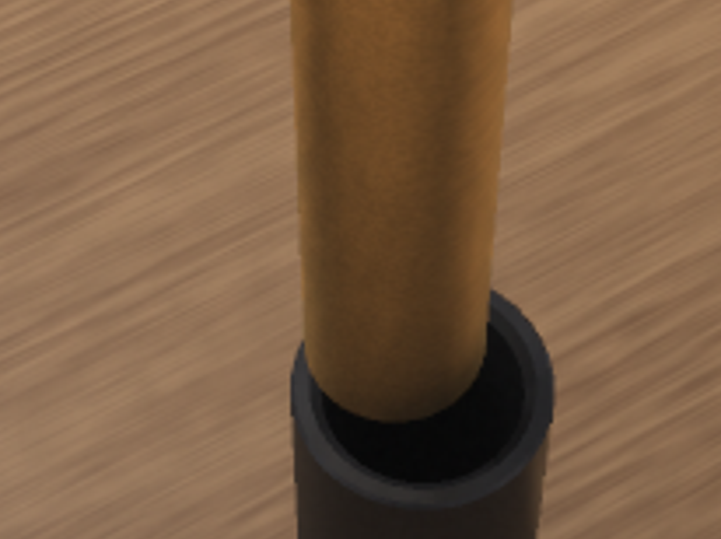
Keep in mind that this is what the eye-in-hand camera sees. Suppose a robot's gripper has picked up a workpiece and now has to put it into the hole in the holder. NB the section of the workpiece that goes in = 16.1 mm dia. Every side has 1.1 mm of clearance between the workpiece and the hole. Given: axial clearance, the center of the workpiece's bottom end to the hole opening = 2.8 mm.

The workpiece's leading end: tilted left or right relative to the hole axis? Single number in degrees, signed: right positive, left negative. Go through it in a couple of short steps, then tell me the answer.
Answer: Leading end at (394, 345)
30 mm back along its center line: (398, 157)
If it were straight, that would be at (398, 157)
The difference has a component of 0.0 px right
At about 12.68 px/mm, that's 0.0 / 12.68 = 0.0 mm
Its rear end leans asin(0.0 / 30) = 0° that way
=> 0

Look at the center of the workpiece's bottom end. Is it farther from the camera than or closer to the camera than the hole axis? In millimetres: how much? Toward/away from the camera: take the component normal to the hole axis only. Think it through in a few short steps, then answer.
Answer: Leading end at (394, 345), hole at (423, 383)
Gap along the axis ≈ 2.8 mm
Pushed straight in, it lands at (394, 360)
Its miss has a component of 22.2 px farther from the camera
Scale that way ≈ 10.03 px/mm
Offset = 22.2 / 10.03 = 2.2 mm
=> 2.2 mm farther
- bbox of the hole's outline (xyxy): [321, 294, 524, 478]
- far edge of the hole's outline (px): (425, 294)
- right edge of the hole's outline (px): (524, 386)
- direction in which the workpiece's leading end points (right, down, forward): [-0.02, 0.64, 0.77]
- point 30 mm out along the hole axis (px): (430, 201)
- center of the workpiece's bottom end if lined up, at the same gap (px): (423, 368)
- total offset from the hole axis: 3.4 mm
